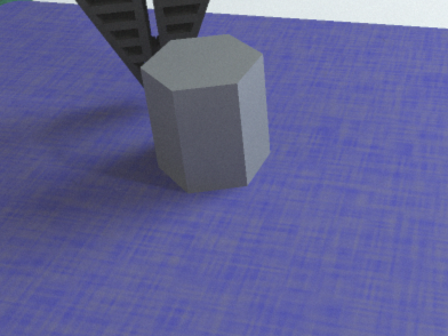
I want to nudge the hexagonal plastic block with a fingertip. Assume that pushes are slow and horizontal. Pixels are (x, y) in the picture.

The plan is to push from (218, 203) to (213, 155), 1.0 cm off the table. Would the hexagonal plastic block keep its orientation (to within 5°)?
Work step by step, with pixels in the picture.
In the picture, it goes mostly up.
The center of mass is at (208, 112). Projected to the push's height, it's at (211, 135).
The push's line passes through the center of mass.
Pushing up, through the center of mass, slides it with almost no turn.
Answer: Yes.
